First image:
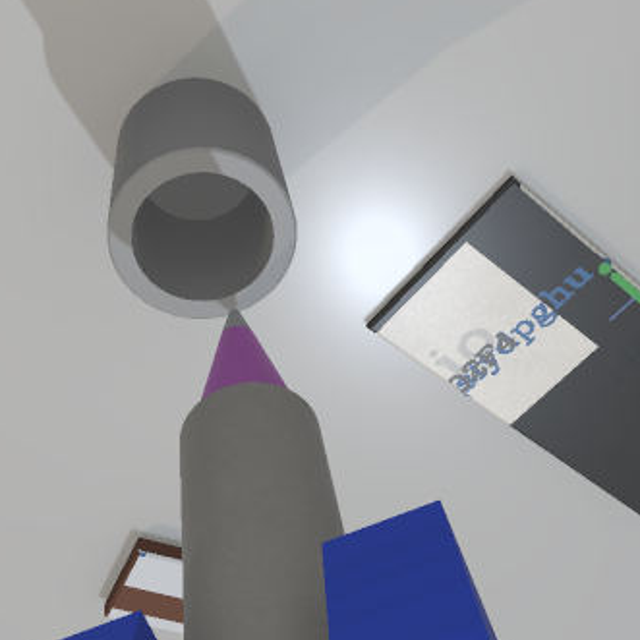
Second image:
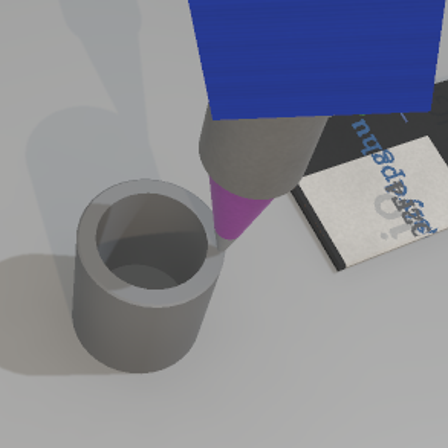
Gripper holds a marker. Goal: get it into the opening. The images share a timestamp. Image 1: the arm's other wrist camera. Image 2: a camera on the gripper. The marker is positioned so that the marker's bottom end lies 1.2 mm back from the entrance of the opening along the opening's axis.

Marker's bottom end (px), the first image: (234, 313)
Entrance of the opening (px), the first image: (203, 239)
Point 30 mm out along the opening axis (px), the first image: (213, 365)
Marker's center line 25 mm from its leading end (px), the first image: (248, 422)
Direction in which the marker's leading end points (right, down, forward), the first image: [-0.10, -0.54, 0.83]
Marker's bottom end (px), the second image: (221, 248)
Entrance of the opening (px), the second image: (152, 240)
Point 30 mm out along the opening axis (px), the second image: (174, 136)
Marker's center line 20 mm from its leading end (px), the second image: (242, 184)
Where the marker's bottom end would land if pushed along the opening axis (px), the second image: (220, 251)
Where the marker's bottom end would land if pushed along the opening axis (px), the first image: (233, 309)
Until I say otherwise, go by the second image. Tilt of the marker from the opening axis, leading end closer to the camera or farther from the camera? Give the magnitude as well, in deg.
0°
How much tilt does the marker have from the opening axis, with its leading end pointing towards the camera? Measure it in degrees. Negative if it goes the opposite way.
0
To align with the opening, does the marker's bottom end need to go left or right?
Left
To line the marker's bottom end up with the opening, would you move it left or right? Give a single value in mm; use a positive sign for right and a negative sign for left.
-11.8
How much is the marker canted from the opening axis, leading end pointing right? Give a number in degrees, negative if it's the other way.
0
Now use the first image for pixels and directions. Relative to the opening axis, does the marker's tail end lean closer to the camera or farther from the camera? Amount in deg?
0°
